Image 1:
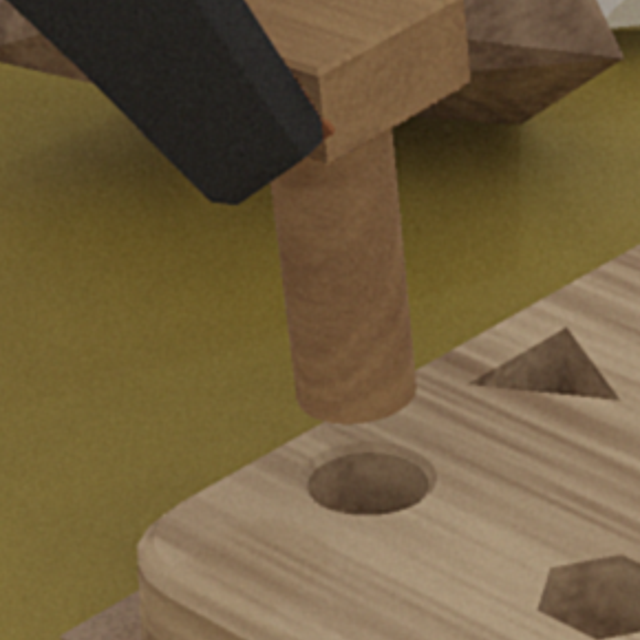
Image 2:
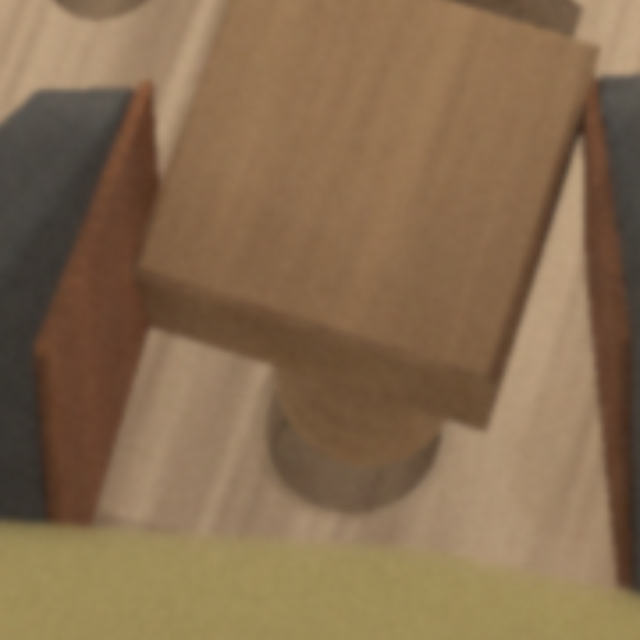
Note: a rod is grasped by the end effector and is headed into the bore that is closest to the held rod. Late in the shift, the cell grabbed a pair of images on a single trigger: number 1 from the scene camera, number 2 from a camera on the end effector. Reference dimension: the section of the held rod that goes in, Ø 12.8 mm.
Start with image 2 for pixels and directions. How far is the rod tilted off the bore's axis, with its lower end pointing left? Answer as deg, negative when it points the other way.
2

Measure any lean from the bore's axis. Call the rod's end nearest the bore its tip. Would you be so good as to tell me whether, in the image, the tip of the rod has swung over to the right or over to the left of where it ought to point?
It has swung 2° over to the left.

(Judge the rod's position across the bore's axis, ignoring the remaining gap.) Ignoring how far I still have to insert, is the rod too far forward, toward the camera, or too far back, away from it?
It's too far forward.

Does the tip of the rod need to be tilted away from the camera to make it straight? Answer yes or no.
no

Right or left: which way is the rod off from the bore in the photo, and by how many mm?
Right, 1.6 mm

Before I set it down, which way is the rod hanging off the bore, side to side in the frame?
Right
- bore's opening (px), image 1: [367, 477]
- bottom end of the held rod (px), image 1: [356, 391]
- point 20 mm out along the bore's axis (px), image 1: [365, 316]
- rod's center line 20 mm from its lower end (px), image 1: [338, 226]
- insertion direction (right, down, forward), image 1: [0.03, 0.89, 0.46]
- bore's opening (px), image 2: [353, 423]
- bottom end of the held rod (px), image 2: [368, 375]
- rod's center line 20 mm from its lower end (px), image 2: [368, 290]
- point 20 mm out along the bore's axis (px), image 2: [335, 331]
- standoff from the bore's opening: 11.7 mm
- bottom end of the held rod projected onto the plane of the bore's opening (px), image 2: [376, 427]
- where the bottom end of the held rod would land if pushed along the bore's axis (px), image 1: [358, 485]
